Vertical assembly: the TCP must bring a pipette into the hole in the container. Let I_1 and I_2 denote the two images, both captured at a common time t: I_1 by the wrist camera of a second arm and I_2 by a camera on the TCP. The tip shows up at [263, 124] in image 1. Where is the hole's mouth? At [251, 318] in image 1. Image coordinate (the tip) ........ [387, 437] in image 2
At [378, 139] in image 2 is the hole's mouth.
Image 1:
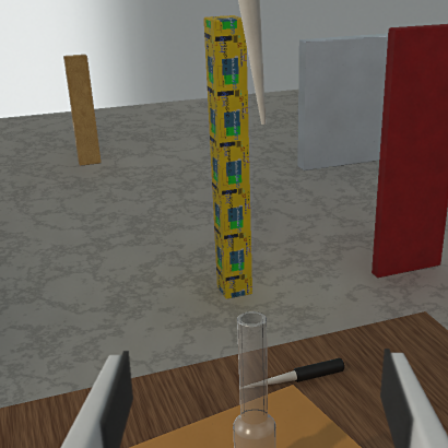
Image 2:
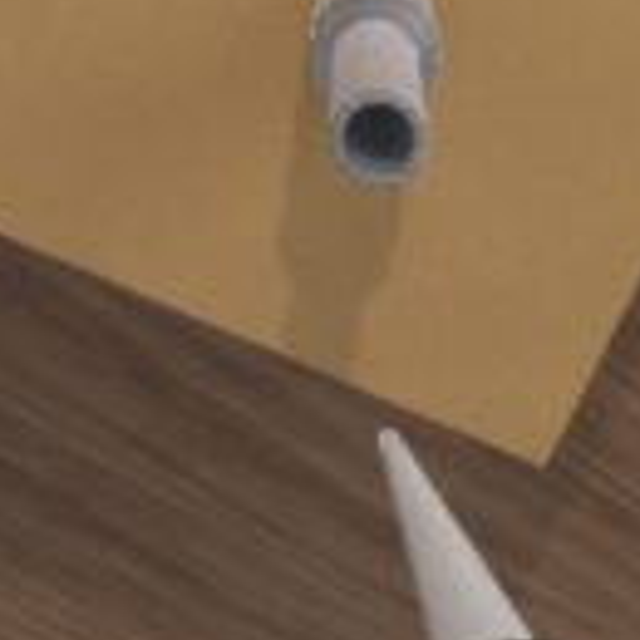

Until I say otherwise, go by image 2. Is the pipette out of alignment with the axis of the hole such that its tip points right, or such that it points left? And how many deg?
Left, 9°
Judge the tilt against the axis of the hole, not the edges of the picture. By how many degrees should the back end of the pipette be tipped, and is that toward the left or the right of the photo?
9°, toward the left.
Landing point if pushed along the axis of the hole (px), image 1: [266, 308]
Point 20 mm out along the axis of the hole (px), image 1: [250, 273]
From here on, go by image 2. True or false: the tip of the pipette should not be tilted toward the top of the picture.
True
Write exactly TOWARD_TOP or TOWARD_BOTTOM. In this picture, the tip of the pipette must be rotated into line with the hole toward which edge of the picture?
TOWARD_BOTTOM
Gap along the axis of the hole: 75.8 mm
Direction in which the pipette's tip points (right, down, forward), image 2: [-0.30, -0.50, 0.81]
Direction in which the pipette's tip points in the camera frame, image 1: [0.11, 0.93, 0.35]
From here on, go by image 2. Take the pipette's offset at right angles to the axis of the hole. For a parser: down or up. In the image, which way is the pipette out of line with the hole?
down
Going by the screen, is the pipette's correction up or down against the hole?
The correction is up on the screen.
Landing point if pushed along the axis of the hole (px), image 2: [379, 219]
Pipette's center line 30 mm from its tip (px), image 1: [253, 35]
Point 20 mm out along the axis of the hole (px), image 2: [380, 179]
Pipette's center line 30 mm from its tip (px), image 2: [456, 590]
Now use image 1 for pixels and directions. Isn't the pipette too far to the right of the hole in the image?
Yes
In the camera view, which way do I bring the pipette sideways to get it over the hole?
To the left
